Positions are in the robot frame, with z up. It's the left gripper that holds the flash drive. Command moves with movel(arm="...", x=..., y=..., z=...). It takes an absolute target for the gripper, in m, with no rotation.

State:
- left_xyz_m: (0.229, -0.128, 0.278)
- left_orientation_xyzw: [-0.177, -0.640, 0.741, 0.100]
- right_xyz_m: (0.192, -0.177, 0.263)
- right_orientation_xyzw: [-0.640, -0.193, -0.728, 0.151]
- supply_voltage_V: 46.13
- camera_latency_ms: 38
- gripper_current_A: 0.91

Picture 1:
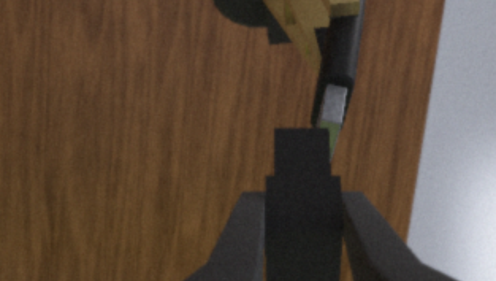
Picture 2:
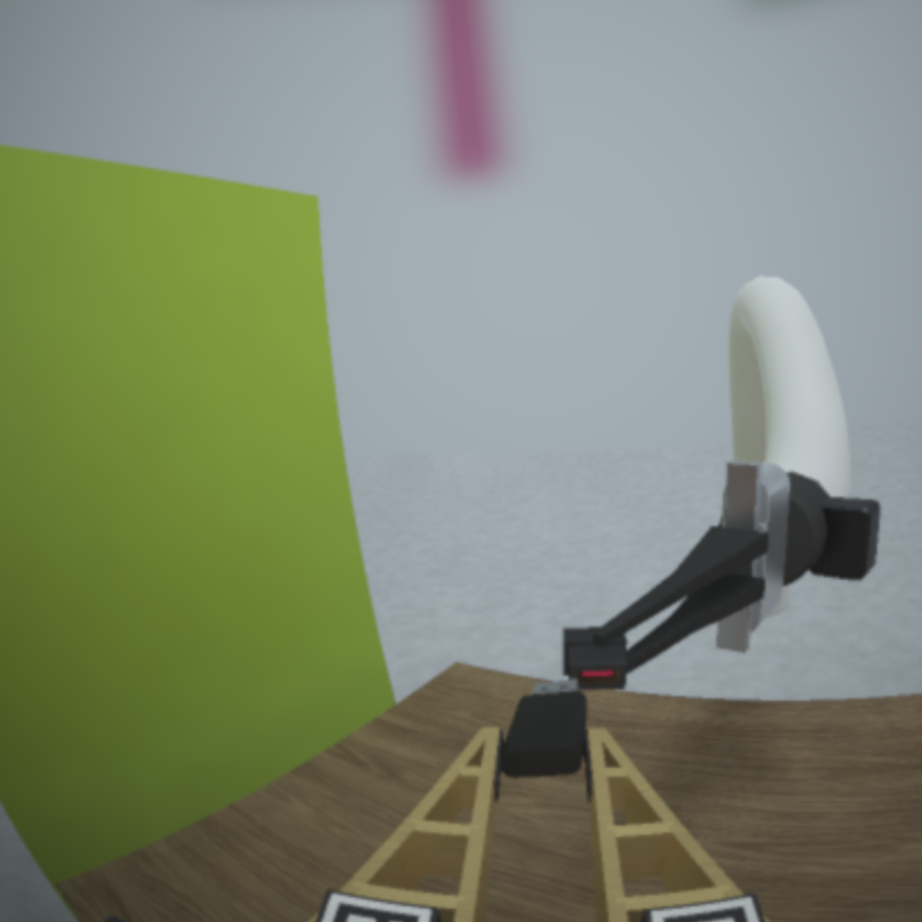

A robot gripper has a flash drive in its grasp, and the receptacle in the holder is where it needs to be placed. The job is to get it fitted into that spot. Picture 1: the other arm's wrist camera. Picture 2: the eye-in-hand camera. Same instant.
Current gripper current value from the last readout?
0.91 A

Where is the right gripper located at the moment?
(0.192, -0.177, 0.263)
